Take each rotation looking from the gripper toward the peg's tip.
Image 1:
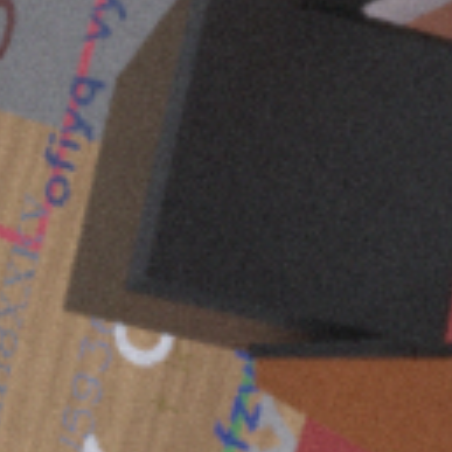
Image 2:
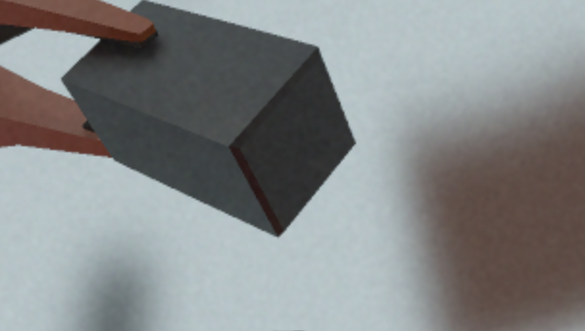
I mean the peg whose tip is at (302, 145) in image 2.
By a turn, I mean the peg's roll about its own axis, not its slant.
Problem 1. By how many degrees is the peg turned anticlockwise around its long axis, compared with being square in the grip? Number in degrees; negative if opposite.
-11
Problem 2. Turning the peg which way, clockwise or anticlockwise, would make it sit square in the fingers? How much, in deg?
Anticlockwise, 11°
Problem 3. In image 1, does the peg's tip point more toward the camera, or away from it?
Away
